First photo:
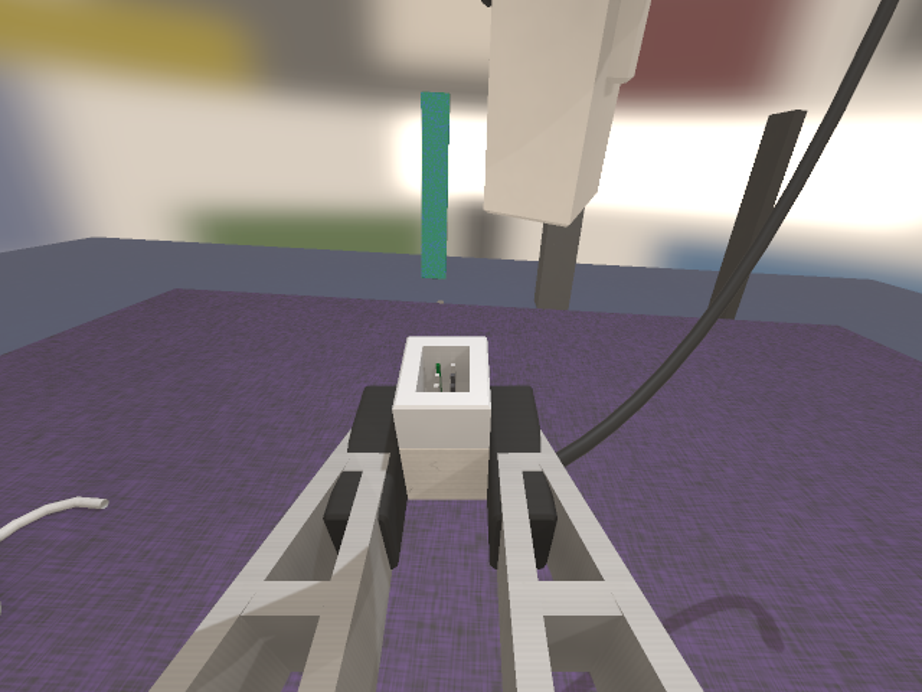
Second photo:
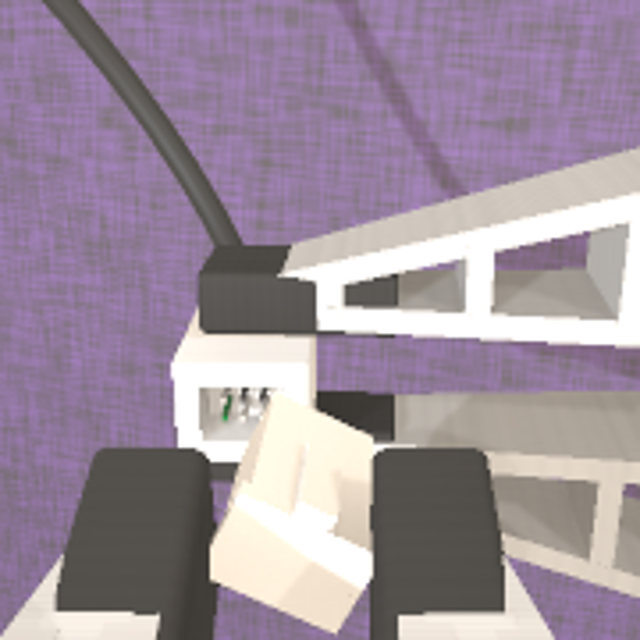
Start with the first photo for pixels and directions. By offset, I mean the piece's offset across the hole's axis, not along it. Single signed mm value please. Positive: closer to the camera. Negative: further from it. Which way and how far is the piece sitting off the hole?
9.8
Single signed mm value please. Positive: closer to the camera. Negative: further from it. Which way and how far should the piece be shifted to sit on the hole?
-9.8
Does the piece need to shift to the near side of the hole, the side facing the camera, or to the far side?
far
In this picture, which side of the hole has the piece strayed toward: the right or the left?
It has strayed toward the right.
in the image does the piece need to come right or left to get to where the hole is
left
